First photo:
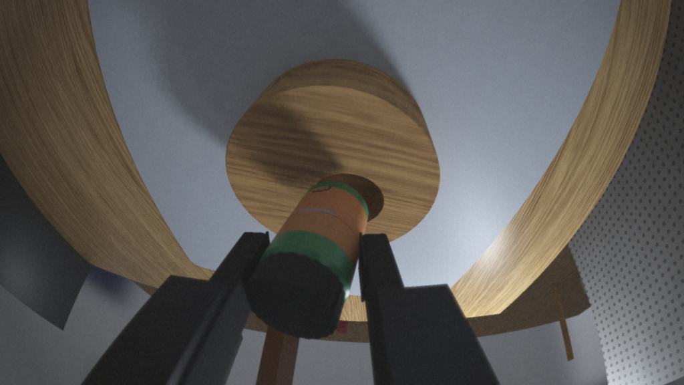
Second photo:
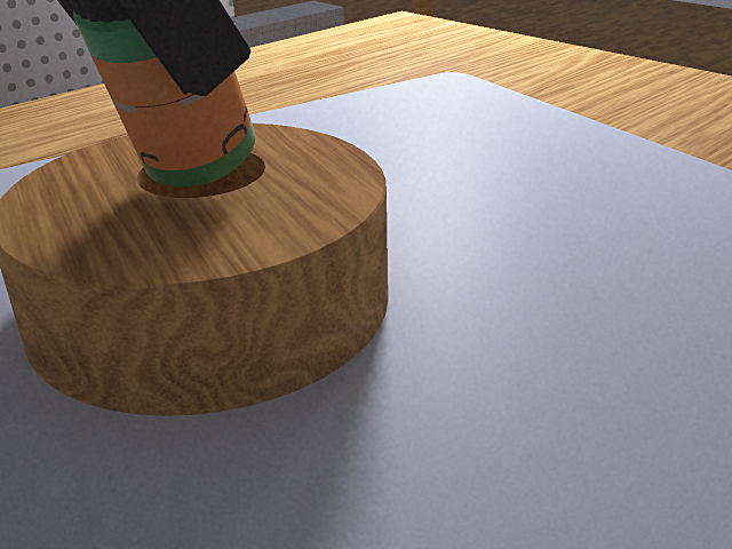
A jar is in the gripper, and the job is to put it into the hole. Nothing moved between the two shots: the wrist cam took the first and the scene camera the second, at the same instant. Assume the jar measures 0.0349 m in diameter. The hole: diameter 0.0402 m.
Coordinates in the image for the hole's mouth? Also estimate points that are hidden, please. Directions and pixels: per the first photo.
(347, 201)

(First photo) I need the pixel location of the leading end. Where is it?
(335, 209)

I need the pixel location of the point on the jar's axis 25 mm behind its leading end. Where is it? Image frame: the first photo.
(322, 238)

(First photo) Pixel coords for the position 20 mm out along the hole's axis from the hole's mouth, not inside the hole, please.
(344, 231)

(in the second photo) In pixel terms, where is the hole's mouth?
(201, 171)

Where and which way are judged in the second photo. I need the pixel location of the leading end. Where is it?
(201, 154)

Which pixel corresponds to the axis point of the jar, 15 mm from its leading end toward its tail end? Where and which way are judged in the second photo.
(185, 113)

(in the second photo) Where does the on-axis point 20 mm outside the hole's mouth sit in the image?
(193, 110)

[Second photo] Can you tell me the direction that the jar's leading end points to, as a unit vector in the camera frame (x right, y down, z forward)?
[0.17, 0.68, 0.71]

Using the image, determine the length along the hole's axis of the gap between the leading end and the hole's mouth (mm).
7.9 mm

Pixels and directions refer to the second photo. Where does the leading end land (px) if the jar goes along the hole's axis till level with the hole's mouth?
(205, 177)

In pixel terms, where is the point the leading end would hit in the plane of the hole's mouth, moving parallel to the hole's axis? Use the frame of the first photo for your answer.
(336, 198)

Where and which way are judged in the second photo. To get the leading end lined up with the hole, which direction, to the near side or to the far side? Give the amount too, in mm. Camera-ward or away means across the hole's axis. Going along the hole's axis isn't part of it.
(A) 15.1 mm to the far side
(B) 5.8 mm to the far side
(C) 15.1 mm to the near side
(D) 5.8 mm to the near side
B

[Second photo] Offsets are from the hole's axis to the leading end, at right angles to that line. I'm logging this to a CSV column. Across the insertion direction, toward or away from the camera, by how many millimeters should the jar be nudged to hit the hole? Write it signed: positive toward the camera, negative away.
-5.8

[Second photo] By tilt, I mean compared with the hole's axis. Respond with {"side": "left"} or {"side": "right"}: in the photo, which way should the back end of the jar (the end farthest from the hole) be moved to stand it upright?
{"side": "right"}

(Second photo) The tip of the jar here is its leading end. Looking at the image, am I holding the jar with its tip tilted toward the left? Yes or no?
No

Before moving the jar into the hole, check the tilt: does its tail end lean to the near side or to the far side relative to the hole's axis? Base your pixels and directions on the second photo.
Near side

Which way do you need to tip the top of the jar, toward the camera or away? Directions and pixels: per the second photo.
away
